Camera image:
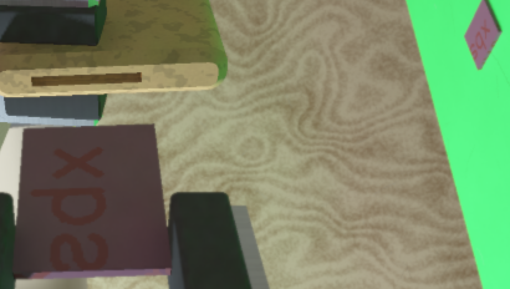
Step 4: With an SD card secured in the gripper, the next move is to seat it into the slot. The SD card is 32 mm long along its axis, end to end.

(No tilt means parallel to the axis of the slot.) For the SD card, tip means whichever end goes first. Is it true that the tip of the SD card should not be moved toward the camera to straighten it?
Yes

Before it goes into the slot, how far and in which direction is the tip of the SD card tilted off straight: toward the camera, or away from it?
7.2° toward the camera
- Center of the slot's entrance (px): (86, 79)

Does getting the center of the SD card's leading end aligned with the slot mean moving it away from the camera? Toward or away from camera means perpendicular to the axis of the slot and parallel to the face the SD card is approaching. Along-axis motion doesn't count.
Yes
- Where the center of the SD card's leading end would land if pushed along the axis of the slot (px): (88, 53)
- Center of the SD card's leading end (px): (88, 129)

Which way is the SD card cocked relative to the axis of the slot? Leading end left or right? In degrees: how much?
Left, 0.8°

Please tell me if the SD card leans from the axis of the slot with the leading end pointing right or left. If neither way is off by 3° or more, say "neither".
neither

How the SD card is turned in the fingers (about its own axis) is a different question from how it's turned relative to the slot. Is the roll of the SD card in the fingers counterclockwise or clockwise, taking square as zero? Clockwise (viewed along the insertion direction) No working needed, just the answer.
Counterclockwise
